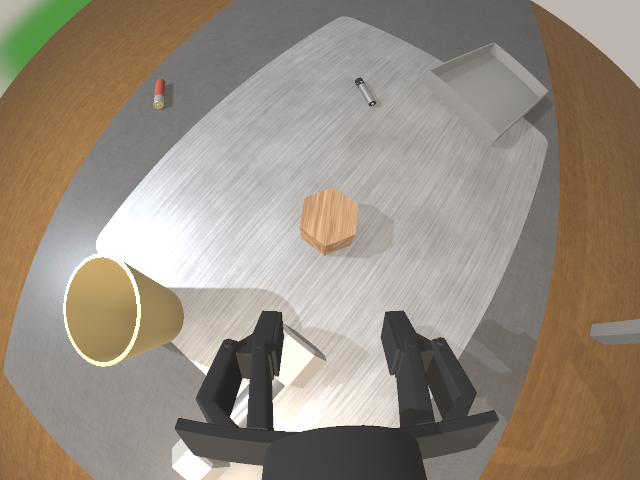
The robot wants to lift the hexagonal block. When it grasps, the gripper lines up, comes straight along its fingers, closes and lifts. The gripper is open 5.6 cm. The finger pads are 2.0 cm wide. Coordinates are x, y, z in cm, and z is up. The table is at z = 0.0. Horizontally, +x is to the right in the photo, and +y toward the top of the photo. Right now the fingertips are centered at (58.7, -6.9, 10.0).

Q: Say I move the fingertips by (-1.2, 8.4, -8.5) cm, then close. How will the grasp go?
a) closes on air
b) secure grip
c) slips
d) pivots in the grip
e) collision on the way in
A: e
